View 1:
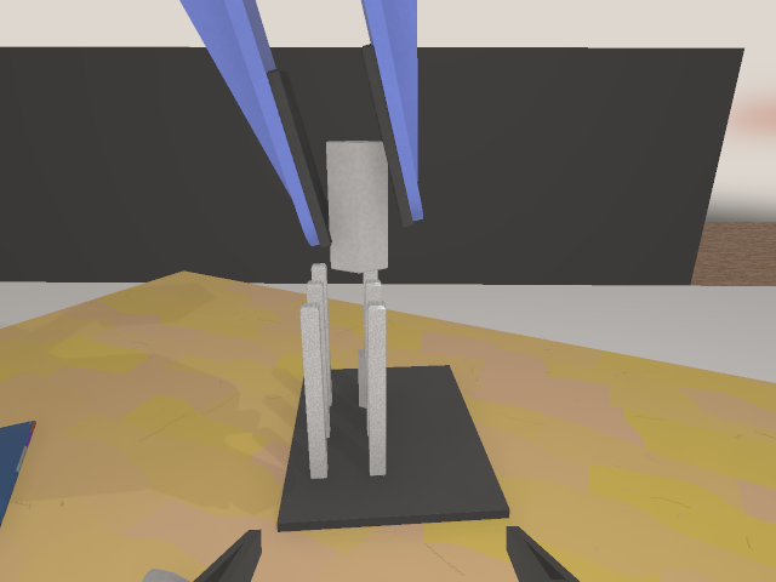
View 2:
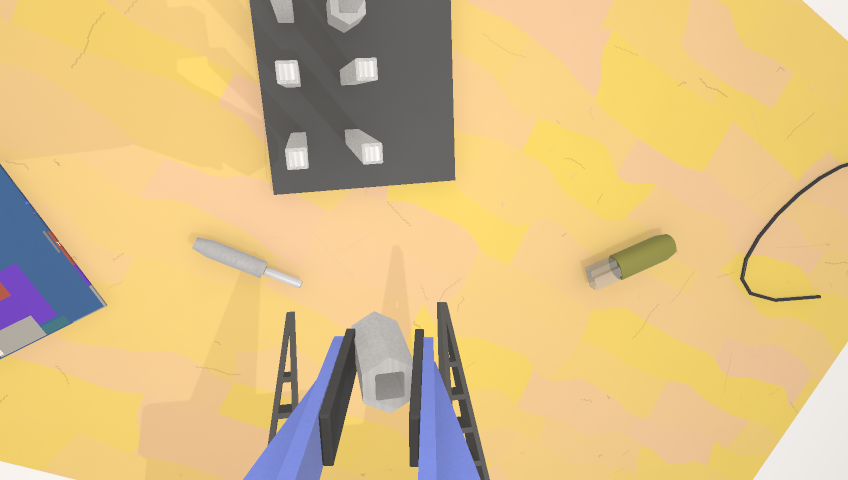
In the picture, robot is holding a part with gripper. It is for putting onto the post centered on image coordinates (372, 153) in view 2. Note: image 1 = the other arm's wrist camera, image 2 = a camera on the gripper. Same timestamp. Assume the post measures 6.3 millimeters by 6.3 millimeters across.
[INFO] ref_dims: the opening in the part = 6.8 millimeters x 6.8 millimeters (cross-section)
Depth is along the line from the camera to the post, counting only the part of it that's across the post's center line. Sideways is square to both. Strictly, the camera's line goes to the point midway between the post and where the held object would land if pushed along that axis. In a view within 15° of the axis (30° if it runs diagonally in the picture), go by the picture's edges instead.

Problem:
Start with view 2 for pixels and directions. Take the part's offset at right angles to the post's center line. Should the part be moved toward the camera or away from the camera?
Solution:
toward the camera

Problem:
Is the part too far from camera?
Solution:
Yes

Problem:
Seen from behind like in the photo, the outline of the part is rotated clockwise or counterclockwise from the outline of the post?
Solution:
clockwise

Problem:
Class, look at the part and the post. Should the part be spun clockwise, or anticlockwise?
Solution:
anticlockwise

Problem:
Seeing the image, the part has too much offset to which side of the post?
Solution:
The left

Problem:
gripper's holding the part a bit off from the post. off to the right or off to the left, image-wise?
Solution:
to the left

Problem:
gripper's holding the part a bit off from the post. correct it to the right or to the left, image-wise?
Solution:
to the right
